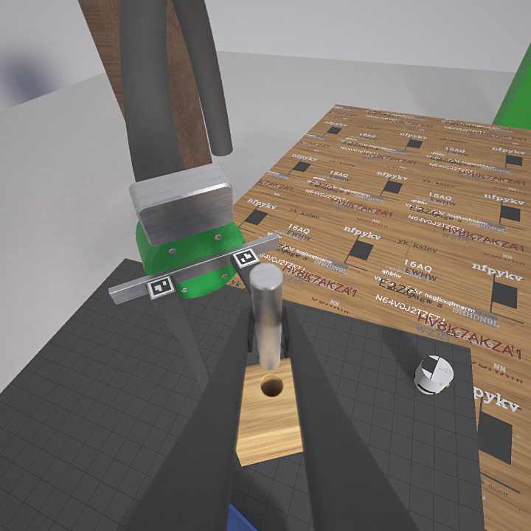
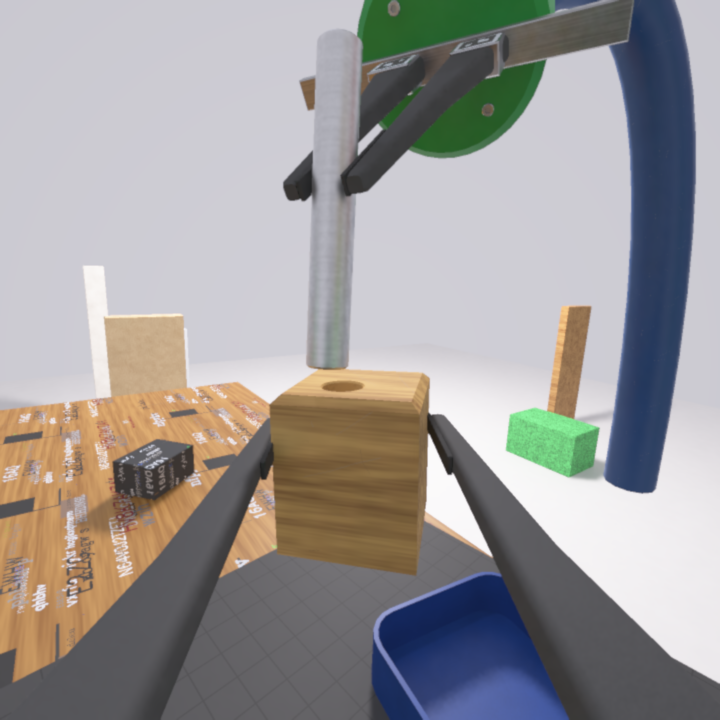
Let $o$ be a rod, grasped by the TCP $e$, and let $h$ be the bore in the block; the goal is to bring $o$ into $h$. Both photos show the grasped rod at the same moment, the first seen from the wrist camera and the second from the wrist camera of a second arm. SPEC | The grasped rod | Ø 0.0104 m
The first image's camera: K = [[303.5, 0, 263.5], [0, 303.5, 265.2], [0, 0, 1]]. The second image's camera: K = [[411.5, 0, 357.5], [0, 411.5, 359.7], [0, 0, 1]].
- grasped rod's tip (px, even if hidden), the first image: (269, 360)
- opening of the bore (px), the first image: (271, 385)
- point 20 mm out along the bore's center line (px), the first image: (271, 367)
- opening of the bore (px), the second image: (342, 385)
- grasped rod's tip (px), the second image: (327, 367)
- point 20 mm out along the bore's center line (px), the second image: (341, 311)
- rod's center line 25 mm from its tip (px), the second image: (331, 263)
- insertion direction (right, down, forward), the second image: [0.01, 0.98, 0.19]
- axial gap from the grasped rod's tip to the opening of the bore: 0.0070 m
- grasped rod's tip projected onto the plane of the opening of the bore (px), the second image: (327, 395)
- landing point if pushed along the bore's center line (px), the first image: (269, 366)
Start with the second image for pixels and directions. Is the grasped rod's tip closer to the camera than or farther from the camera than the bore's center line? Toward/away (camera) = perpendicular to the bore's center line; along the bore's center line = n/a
closer
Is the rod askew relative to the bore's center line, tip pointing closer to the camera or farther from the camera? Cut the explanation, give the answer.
closer
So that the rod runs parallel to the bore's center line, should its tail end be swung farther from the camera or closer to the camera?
closer
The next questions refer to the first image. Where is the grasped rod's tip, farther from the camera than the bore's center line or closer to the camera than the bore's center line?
farther
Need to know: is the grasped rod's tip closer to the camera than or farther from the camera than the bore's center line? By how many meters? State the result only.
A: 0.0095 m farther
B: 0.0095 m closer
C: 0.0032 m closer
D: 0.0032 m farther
A
